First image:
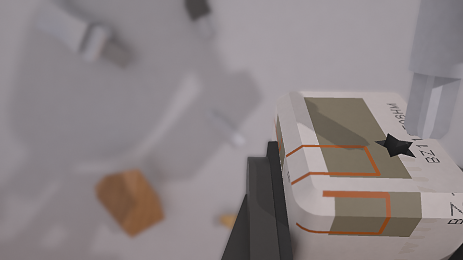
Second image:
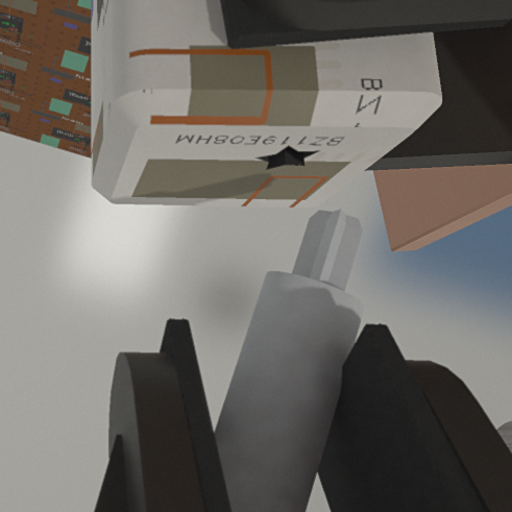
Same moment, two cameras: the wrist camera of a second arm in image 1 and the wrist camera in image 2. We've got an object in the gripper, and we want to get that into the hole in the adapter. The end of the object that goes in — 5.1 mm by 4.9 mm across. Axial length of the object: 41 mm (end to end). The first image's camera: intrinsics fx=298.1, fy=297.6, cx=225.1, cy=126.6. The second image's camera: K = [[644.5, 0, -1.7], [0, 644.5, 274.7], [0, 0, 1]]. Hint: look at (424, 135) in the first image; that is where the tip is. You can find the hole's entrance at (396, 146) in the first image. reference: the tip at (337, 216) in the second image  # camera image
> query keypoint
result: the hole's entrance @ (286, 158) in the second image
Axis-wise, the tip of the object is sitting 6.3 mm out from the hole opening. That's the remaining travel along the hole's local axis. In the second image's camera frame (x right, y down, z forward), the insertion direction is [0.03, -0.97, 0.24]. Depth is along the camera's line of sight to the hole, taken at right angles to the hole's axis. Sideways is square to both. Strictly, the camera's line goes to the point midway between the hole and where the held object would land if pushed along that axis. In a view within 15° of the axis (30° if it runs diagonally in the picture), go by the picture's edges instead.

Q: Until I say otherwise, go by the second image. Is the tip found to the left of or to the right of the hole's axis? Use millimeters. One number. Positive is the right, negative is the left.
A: 4.4
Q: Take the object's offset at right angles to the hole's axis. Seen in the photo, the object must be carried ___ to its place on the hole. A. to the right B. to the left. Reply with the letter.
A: B
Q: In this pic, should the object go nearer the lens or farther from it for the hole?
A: Nearer
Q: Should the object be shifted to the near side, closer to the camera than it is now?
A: Yes
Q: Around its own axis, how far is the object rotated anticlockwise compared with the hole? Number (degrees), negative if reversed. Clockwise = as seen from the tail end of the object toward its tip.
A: -2
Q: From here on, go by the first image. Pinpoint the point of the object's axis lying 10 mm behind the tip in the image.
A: (440, 61)
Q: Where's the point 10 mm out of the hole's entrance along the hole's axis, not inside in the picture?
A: (420, 93)
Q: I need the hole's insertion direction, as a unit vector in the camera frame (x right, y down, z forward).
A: [0.00, 0.79, 0.62]
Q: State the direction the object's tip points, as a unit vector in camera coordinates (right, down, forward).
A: [0.00, 0.95, 0.30]
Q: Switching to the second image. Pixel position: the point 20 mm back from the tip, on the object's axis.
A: (282, 395)
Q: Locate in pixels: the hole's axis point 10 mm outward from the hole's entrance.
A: (293, 248)
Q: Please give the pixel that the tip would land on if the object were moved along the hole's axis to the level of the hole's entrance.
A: (332, 160)
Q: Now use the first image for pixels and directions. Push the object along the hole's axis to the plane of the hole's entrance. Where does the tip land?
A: (407, 168)
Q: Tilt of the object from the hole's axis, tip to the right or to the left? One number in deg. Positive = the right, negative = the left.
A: 12
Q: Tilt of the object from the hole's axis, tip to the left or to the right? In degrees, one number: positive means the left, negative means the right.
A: -12
